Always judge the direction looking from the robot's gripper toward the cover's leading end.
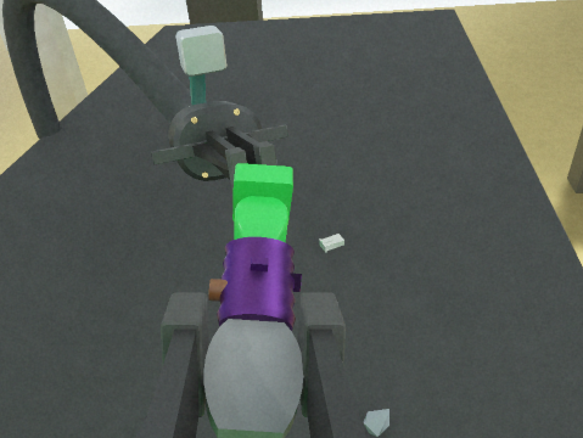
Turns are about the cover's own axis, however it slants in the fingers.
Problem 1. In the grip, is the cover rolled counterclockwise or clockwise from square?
Clockwise
